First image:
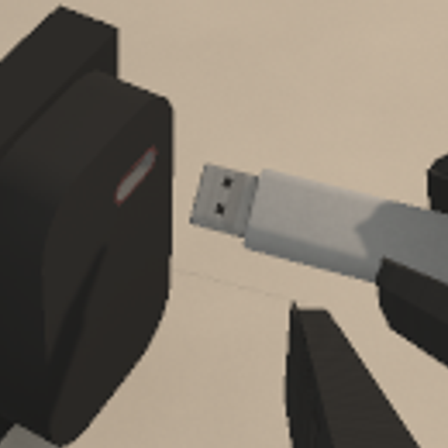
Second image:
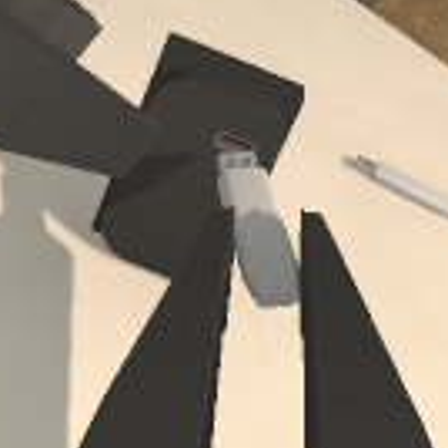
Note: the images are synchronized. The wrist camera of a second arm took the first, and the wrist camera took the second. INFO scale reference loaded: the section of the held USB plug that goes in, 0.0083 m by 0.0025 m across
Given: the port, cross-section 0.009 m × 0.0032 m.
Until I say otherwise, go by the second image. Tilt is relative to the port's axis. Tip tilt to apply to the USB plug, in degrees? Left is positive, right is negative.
-14.9°

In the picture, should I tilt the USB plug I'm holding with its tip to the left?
No

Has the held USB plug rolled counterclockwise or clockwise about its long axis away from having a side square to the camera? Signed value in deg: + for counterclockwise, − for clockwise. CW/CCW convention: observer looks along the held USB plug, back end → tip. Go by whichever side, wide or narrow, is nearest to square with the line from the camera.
-15.7

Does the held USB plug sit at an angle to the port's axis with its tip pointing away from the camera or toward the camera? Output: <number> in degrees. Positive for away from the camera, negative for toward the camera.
-10.1

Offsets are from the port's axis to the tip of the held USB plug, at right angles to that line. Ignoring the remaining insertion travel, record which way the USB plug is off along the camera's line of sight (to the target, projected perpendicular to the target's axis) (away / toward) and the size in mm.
Toward, 1.7 mm

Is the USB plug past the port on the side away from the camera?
No

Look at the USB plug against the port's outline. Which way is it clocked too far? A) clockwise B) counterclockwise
B

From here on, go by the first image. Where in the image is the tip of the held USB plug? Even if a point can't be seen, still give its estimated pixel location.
(197, 193)

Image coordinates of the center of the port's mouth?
(135, 175)

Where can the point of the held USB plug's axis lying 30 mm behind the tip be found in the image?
(440, 256)

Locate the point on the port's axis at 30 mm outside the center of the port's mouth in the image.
(352, 270)

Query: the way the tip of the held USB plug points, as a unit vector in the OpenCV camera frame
[-0.95, -0.22, 0.22]

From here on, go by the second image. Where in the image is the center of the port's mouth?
(235, 145)

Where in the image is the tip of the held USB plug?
(235, 156)

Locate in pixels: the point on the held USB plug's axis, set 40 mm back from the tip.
(278, 298)

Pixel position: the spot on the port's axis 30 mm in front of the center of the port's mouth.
(226, 213)

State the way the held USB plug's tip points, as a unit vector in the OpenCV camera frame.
[-0.15, -0.46, 0.87]

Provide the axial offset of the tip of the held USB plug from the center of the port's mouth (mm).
9.0 mm

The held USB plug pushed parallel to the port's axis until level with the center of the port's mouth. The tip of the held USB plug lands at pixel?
(237, 138)

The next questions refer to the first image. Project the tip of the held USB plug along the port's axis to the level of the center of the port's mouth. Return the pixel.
(135, 166)
